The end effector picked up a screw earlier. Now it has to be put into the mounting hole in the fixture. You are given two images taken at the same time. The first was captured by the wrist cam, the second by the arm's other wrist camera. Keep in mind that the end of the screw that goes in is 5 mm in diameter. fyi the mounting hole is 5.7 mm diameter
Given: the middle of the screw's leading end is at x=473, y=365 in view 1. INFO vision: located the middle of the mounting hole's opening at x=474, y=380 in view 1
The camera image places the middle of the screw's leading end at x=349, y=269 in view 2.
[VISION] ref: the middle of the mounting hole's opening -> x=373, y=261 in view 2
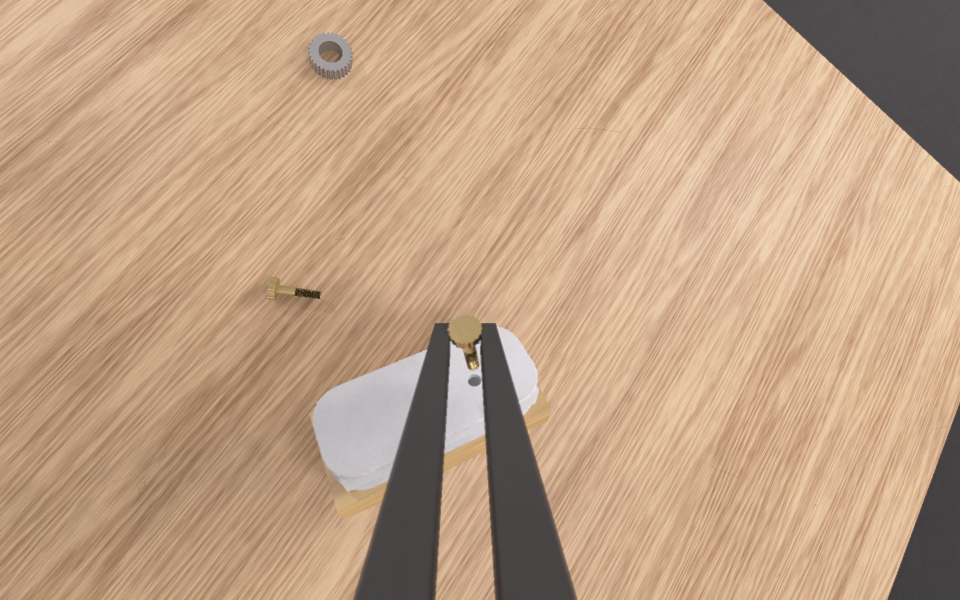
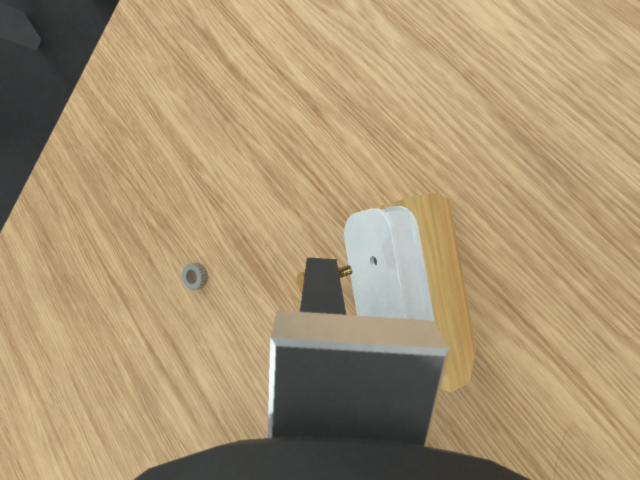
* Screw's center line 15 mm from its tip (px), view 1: x=468, y=345
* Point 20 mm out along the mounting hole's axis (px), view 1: x=475, y=356
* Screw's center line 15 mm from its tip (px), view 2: x=323, y=278
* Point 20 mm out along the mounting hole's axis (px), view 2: x=341, y=268
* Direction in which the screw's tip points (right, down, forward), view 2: [0.85, -0.24, 0.47]
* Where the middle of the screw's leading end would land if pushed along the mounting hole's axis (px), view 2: x=375, y=264
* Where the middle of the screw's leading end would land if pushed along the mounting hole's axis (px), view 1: x=472, y=384
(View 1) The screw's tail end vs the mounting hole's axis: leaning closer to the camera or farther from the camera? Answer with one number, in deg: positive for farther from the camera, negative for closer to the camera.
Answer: 0
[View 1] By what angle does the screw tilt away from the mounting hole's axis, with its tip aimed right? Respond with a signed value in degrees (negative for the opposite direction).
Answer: 7
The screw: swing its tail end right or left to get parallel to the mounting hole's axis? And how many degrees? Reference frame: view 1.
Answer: 7 degrees right
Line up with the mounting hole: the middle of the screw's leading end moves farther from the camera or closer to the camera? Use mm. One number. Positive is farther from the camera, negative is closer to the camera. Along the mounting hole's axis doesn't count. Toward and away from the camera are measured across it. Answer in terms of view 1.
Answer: 1.8
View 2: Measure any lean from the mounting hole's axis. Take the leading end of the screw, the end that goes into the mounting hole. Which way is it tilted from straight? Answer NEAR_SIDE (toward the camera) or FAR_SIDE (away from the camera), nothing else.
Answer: NEAR_SIDE
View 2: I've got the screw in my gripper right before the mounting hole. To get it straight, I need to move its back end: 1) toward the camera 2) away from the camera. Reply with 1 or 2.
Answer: 1
